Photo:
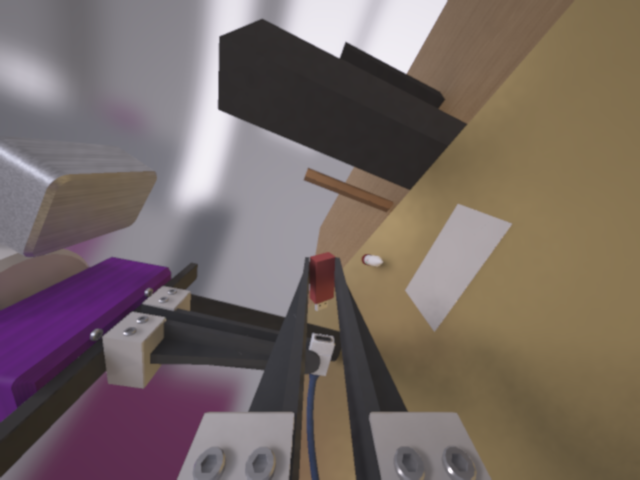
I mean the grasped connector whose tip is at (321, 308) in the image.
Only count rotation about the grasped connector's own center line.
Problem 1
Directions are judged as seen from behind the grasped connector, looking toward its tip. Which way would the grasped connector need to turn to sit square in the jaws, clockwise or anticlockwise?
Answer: Clockwise
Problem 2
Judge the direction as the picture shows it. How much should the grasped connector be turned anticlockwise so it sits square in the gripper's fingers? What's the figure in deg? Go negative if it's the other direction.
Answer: -30
